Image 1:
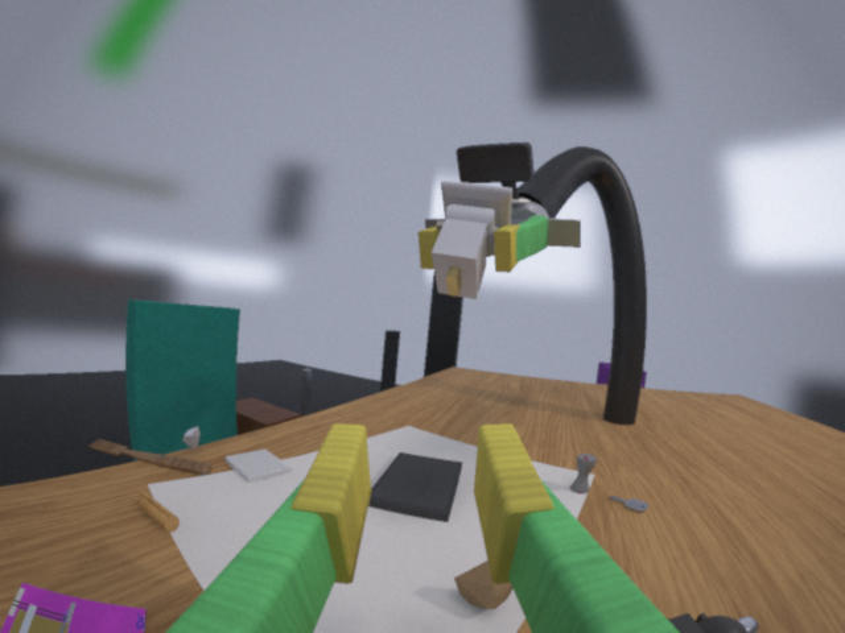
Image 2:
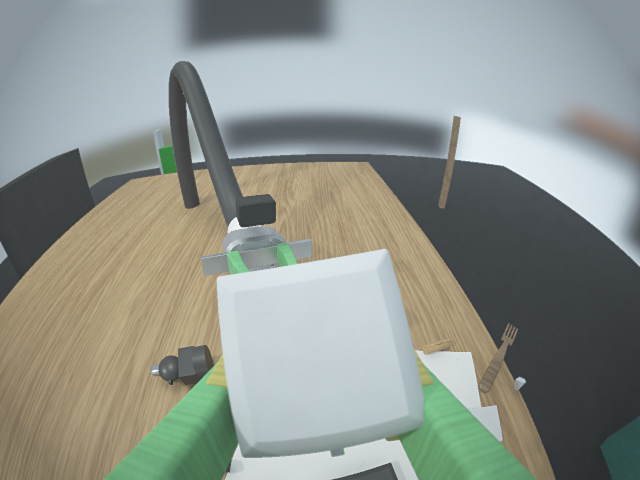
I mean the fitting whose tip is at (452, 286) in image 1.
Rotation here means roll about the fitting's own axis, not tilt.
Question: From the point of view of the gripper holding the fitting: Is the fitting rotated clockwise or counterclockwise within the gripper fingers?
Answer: Counterclockwise

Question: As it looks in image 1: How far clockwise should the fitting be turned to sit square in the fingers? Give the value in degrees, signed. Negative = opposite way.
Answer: -10.3

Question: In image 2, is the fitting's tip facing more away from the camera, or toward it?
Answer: Away

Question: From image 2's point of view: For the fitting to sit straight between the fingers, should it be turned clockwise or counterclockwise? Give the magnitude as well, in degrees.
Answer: Clockwise, 10.3°

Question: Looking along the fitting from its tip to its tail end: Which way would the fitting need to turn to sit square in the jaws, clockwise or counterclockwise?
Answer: Counterclockwise
